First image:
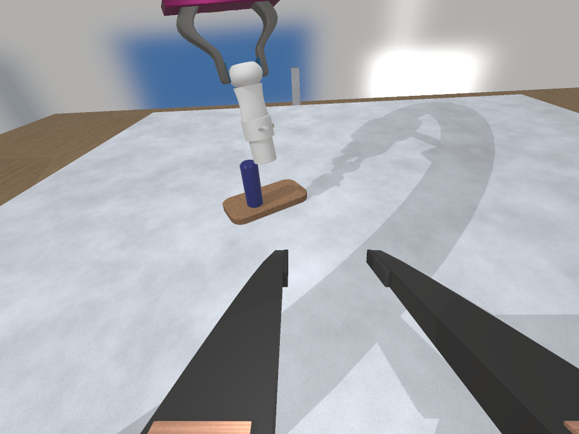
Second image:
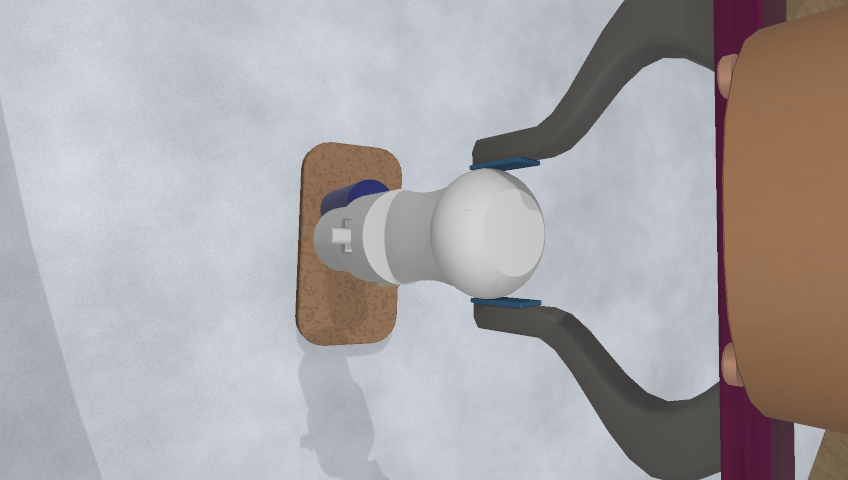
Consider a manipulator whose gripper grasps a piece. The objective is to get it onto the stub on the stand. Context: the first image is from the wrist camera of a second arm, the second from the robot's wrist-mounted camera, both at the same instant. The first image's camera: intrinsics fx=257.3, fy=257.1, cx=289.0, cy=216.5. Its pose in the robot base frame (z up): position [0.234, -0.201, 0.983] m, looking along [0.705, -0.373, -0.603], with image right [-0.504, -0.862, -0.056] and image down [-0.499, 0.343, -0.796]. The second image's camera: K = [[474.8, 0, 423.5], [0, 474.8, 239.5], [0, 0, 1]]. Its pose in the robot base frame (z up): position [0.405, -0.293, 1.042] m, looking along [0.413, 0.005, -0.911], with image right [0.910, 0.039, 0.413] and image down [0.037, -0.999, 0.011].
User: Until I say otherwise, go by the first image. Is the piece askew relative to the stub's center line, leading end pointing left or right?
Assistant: Right
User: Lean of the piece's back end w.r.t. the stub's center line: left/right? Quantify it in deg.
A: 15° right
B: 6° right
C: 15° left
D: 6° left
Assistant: D
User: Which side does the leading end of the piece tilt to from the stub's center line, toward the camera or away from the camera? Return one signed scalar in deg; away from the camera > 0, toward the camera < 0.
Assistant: -10
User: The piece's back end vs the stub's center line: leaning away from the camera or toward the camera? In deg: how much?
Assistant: 10° away
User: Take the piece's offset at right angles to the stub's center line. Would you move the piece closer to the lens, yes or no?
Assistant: No
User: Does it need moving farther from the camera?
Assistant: Yes.
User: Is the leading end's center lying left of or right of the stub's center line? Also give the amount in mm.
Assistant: 16.8 mm right
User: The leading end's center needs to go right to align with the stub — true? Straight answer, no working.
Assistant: No
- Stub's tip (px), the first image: (248, 162)
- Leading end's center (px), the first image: (265, 160)
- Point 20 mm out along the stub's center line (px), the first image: (245, 143)
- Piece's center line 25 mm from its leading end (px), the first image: (259, 134)
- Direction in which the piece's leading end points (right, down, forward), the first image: [0.18, 0.87, 0.46]
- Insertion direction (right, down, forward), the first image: [0.06, 0.80, 0.60]
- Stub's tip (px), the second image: (372, 203)
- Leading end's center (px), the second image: (343, 239)
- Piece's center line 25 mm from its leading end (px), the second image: (379, 238)
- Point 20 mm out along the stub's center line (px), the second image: (391, 199)
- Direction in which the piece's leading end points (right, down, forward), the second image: [-0.59, 0.02, 0.81]
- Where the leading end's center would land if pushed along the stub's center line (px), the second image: (341, 239)
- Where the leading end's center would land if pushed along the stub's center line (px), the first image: (265, 162)
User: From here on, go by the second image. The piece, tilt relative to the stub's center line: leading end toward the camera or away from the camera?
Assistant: Toward
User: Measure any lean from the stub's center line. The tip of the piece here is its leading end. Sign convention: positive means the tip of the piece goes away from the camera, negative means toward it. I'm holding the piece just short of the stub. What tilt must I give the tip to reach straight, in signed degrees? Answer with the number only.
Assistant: 12
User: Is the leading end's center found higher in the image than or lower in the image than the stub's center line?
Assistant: Lower
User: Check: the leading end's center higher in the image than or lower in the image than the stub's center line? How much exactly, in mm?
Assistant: 12.0 mm lower
